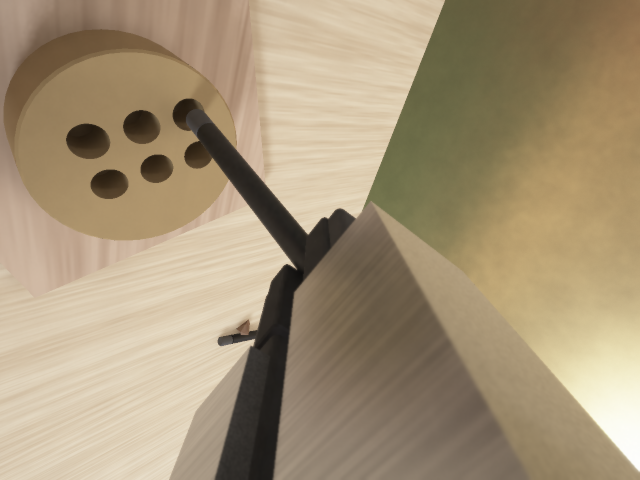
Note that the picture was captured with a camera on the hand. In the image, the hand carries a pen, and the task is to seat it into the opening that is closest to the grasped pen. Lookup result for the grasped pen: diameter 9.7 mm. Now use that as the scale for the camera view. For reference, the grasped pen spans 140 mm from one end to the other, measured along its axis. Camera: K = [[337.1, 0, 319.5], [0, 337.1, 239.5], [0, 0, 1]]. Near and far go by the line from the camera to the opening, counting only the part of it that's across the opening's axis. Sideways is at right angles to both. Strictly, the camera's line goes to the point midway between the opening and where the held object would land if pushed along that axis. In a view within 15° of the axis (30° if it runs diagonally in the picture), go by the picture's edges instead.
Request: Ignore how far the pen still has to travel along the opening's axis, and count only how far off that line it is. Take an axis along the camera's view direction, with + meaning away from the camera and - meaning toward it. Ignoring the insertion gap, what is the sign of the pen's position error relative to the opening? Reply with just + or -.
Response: +

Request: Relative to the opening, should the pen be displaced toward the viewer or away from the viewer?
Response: Toward the viewer

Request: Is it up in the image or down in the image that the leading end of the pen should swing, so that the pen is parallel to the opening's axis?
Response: down

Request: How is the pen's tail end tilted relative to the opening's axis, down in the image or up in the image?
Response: down

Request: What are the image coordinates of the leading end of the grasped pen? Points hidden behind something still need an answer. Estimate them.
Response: (195, 118)

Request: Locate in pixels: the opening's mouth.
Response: (189, 115)

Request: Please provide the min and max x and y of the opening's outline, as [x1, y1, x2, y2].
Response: [172, 98, 204, 130]

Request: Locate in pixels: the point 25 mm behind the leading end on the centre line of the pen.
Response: (218, 146)

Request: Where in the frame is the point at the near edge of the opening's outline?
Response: (176, 104)

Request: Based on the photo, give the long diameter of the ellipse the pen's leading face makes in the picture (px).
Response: 17

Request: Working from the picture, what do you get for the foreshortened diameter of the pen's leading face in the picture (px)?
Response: 16

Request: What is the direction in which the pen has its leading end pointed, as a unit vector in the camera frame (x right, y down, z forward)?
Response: [-0.56, -0.65, 0.50]

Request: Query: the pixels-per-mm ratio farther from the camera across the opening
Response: 2.2

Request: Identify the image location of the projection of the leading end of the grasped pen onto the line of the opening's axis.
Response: (192, 118)

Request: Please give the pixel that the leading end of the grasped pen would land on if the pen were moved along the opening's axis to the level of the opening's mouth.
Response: (192, 115)
